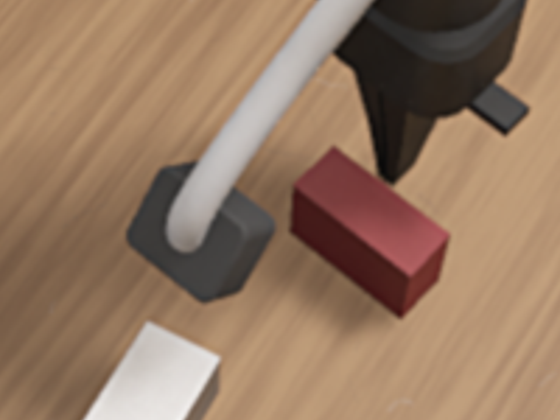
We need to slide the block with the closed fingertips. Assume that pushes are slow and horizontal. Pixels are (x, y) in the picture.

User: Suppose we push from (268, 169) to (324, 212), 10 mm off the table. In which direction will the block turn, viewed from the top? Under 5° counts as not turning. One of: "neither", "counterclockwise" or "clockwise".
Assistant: neither
